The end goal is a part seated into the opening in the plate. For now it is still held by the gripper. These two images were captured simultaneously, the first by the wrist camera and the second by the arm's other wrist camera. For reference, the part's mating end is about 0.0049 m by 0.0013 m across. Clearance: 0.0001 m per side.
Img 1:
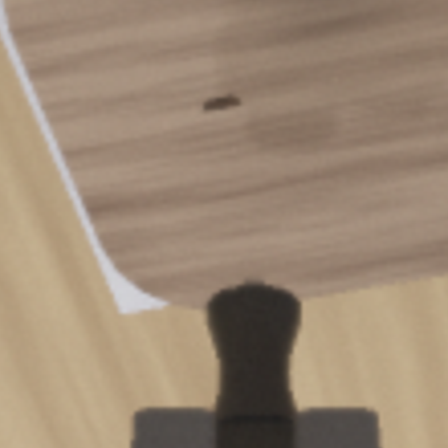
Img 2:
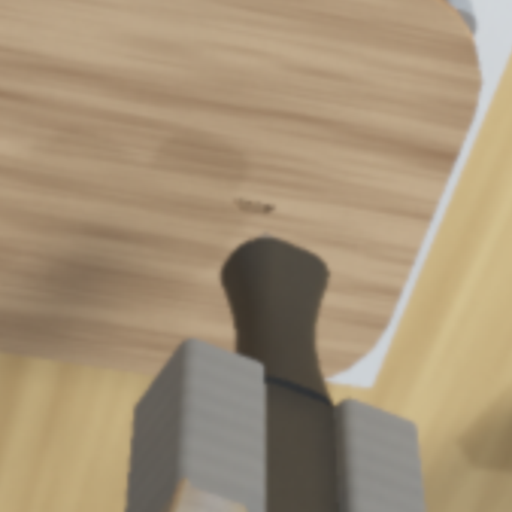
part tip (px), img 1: [253, 281]
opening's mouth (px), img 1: [221, 103]
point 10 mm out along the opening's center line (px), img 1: [218, 154]
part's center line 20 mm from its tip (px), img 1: [254, 413]
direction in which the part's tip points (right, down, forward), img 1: [0.00, -0.60, 0.80]
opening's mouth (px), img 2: [253, 208]
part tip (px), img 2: [274, 239]
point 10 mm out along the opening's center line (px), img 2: [255, 265]
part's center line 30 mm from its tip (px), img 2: [277, 464]
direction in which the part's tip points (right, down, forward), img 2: [0.00, -0.57, 0.82]
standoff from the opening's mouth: 19.1 mm
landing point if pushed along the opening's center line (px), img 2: [268, 127]
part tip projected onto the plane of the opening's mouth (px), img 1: [256, 177]
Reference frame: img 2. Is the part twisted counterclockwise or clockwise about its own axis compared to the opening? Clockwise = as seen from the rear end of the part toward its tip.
clockwise
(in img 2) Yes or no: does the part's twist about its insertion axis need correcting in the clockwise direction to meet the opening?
No
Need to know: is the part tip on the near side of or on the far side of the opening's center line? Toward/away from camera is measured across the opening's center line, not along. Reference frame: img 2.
near side
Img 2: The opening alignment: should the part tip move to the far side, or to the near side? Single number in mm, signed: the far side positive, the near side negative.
12.2
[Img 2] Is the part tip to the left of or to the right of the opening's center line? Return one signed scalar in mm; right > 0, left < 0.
2.2
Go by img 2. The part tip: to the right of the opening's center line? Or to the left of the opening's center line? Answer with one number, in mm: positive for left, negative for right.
-2.2
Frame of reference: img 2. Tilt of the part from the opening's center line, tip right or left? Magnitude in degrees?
right, 1°
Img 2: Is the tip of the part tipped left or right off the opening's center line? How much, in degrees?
right, 1°
